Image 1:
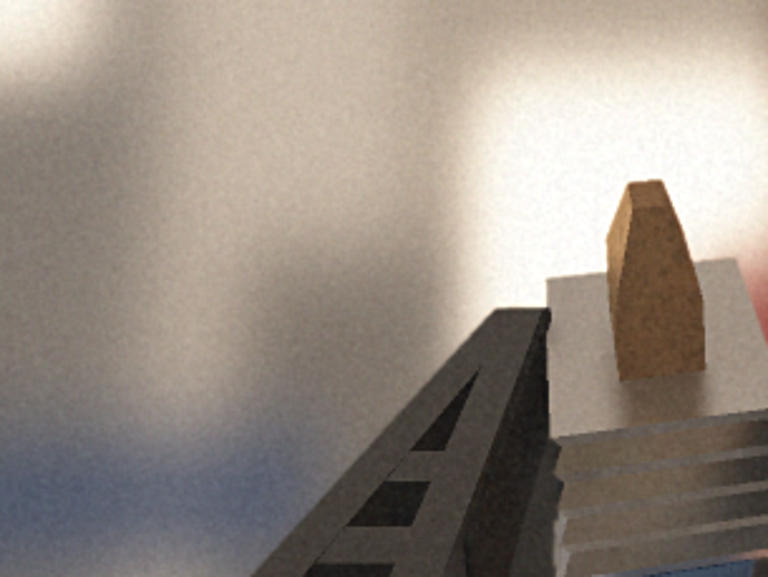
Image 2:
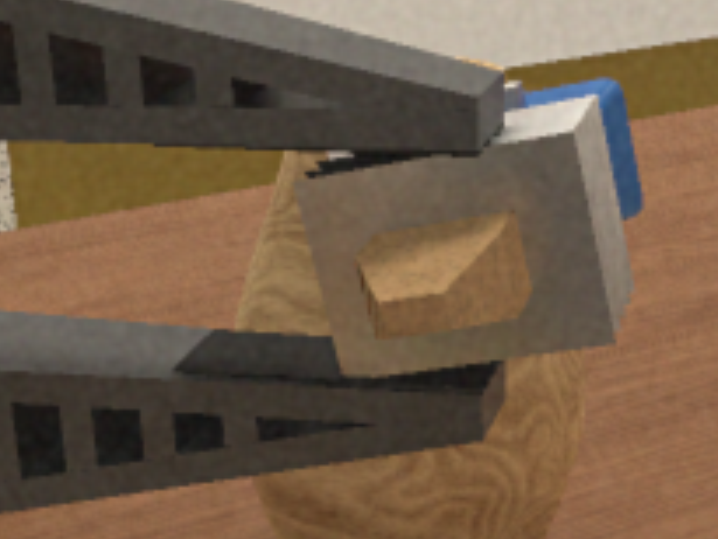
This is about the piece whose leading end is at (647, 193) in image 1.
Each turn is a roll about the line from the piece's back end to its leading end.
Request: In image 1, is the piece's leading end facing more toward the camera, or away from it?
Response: toward

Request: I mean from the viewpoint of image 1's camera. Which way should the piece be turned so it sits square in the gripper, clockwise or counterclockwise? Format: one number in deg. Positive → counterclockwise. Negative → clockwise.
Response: -12

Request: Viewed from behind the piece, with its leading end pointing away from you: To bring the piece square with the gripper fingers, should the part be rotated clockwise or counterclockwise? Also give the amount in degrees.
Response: counterclockwise, 12°

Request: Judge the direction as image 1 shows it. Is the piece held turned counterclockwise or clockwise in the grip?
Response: counterclockwise

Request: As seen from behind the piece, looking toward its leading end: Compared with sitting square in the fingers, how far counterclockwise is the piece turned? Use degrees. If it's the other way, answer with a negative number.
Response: -12
